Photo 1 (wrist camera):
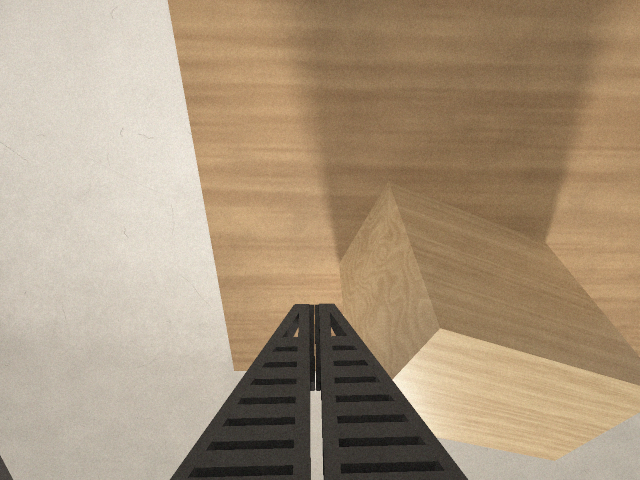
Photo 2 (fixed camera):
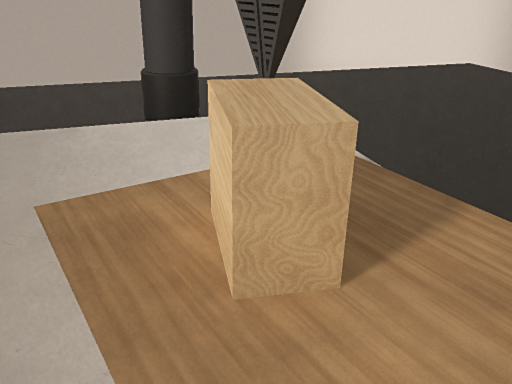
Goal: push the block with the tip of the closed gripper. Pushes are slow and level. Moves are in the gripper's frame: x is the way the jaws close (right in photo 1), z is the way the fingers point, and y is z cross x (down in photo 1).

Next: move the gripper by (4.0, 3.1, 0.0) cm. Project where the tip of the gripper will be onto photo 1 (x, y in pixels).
(425, 364)

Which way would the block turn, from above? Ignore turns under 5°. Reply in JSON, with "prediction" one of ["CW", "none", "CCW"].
{"prediction": "none"}

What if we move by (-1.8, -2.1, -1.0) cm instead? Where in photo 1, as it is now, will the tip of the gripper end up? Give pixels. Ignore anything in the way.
(246, 283)

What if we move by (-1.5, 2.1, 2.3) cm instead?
(276, 302)

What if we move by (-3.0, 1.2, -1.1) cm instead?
(219, 364)
